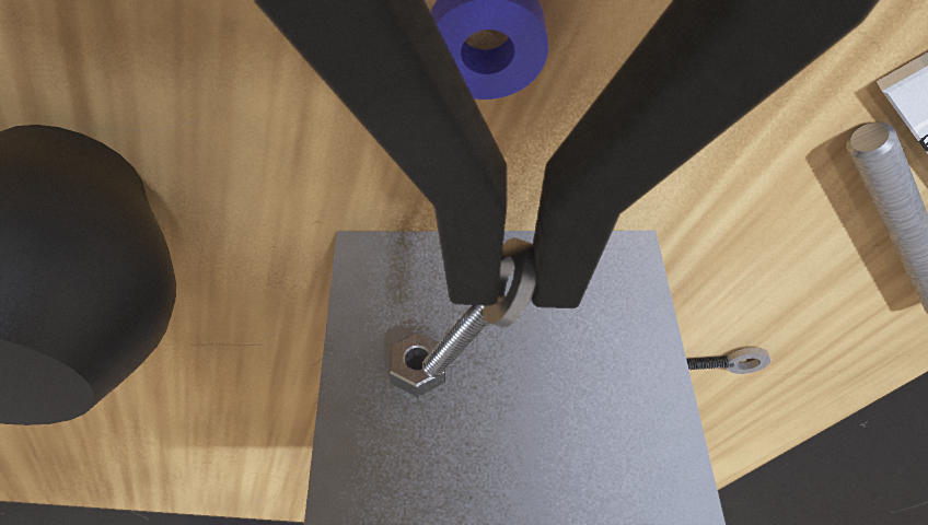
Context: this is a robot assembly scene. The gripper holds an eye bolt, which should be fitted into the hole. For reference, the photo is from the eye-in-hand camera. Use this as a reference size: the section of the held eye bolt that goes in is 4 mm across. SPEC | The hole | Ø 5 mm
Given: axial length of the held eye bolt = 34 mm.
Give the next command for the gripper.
Tilt the eye bolt's rear end 24.9 degrees to the left, pivoting on its tip. Shift the eye bolt 0.0026 m to the left and 0.0102 m away from the viewer. Then push it straight in.

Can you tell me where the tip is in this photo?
(432, 367)

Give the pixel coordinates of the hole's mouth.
(417, 357)

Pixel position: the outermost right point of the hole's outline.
(429, 356)

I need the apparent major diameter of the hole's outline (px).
25 px

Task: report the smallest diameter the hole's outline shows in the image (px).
22 px

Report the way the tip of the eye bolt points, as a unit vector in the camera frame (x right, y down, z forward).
[-0.43, 0.56, 0.71]

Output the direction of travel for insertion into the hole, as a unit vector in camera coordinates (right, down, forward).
[-0.02, 0.60, 0.80]

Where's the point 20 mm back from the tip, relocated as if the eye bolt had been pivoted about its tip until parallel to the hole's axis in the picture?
(429, 304)

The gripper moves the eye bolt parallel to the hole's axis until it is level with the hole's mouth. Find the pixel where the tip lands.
(433, 404)
